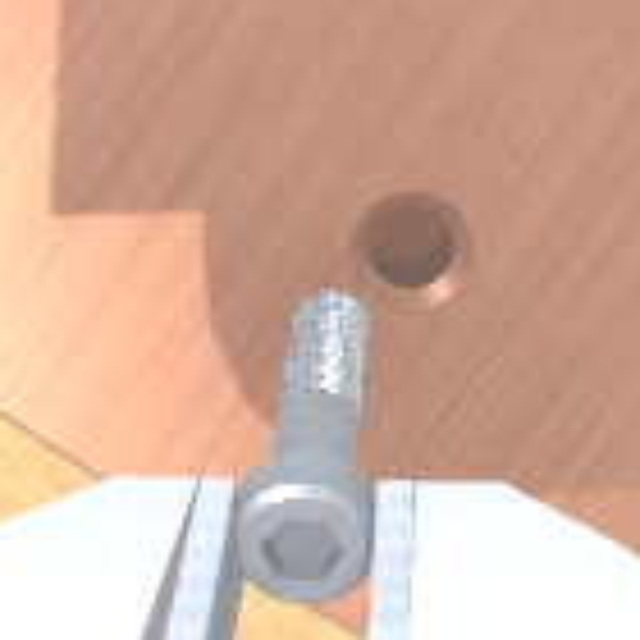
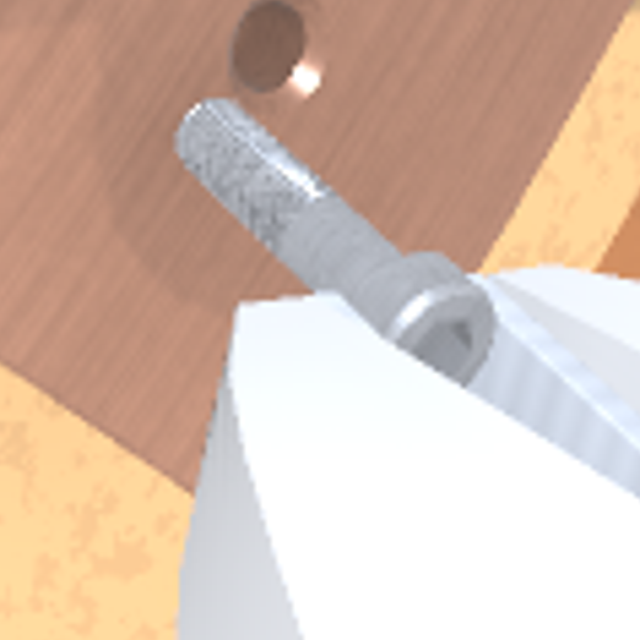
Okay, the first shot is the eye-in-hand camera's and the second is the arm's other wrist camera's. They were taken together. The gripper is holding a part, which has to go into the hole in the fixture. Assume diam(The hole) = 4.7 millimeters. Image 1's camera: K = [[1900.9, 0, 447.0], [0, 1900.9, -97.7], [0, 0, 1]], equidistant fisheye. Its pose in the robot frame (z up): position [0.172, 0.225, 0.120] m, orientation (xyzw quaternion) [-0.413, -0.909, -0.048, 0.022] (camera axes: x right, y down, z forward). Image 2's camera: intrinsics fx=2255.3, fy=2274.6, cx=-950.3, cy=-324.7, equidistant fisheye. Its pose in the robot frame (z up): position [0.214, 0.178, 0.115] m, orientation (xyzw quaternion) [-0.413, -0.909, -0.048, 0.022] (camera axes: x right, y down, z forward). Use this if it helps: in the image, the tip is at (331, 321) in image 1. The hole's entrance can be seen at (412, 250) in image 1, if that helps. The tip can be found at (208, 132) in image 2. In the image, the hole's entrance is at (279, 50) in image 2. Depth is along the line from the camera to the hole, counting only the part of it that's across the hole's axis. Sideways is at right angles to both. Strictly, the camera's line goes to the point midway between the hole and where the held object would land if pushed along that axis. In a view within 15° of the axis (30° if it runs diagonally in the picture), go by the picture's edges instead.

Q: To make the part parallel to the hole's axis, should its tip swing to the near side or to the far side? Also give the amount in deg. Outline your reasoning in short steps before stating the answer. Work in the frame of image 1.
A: If it were straight, the part would be seen about 17° from end-on
It's seen about 26° from end-on
Its back end leans 26 - 17 = 9° to the far side, so its tip points to the near side
Answer: Far side, 9°

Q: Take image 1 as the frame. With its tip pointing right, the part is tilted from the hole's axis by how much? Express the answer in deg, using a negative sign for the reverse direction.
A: 6

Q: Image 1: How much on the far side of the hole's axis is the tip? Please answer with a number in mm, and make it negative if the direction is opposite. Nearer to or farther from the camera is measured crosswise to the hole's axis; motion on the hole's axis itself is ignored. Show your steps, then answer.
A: Image 1: tip at (331, 321), hole at (412, 250)
Image 2: tip at (208, 132), hole at (279, 50)
Let g be the gap along the axis, d the offset away from image 1's camera, and s the offset to the right in image 1
s ≈ -4.8 mm
In image 1 it looks 2.6 mm out along the axis: 0.26 g + 0.96 d + 0.09 s = 2.6
In image 2 it looks -1.9 mm out along the axis: 0.62 g + 0.37 d + 0.69 s = -1.9
Solving: g = 0.5 mm, d = 3.0 mm
Answer: 3.0

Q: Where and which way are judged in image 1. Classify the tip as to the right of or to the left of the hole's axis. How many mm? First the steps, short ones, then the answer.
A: Tip at (331, 321), hole at (412, 250)
Gap along the axis ≈ 0.5 mm
Pushed straight in, it lands at (331, 318)
Its miss has a component of 90.8 px left
Scale that way ≈ 18.87 px/mm
Offset = 90.8 / 18.87 = 4.8 mm
Answer: Left, 4.8 mm
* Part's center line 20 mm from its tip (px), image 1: (305, 520)
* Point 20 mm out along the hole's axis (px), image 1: (441, 365)
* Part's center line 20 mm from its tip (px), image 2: (412, 326)
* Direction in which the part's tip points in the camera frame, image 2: [0.00, -0.23, 0.97]
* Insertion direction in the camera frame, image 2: [-0.08, -0.07, 0.99]
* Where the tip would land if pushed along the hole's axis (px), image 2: (203, 130)
